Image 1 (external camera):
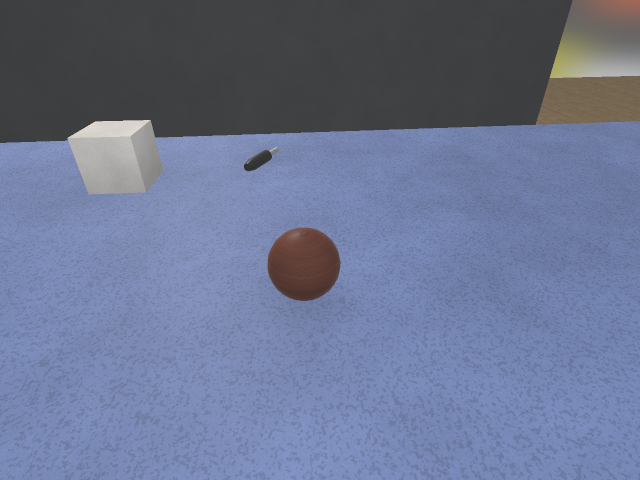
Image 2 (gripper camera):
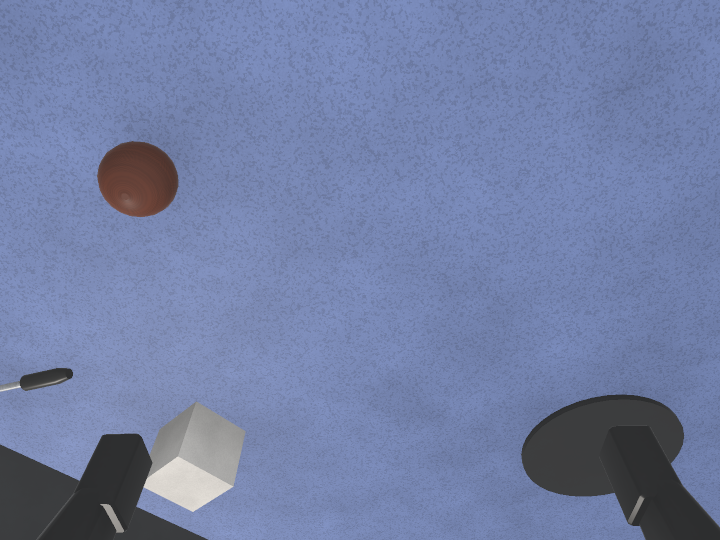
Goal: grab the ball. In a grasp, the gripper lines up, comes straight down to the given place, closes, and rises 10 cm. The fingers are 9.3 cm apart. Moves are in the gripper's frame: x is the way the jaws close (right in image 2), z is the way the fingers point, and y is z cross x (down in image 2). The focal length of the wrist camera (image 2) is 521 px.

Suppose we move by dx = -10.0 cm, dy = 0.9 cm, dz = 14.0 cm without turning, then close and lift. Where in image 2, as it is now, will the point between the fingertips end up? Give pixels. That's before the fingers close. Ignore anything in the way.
(140, 191)

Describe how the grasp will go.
It's held firmly, and lifts cleanly.

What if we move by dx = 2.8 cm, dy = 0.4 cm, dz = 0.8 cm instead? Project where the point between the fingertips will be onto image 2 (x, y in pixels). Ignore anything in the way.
(498, 423)
